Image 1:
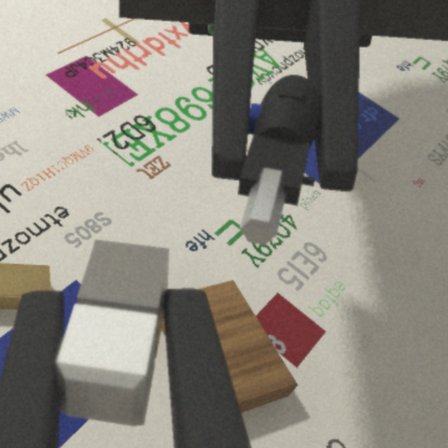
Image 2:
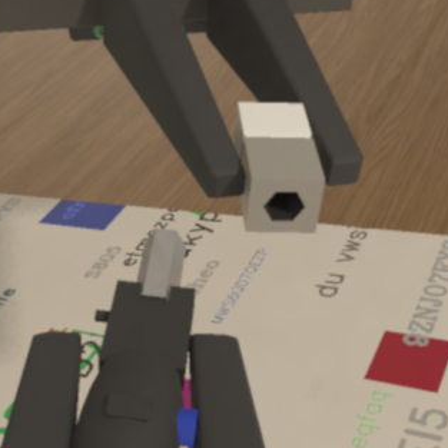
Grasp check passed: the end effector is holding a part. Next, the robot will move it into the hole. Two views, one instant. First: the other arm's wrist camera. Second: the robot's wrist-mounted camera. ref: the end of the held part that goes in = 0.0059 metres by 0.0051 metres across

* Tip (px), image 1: (258, 232)
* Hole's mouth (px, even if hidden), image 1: (132, 268)
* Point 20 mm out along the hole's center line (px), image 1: (151, 188)
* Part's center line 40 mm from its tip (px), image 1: (291, 105)
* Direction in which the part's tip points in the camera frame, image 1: [-0.32, 0.57, -0.76]
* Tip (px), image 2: (165, 242)
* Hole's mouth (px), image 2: (284, 206)
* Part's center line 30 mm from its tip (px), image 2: (134, 410)
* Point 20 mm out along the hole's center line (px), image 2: (304, 297)
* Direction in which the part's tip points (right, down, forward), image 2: [0.12, -0.59, 0.80]
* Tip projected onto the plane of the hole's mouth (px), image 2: (164, 198)
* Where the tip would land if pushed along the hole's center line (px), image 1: (255, 278)
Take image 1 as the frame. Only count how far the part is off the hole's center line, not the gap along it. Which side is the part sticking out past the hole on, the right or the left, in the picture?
right
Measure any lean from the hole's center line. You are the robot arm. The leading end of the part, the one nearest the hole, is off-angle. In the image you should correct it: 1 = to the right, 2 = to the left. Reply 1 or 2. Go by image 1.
1
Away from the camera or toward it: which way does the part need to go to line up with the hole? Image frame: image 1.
away
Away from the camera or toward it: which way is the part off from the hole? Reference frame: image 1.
toward
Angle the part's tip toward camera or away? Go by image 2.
toward
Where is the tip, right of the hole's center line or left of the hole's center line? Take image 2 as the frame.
Left
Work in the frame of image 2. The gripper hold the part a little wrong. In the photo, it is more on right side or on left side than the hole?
Left side
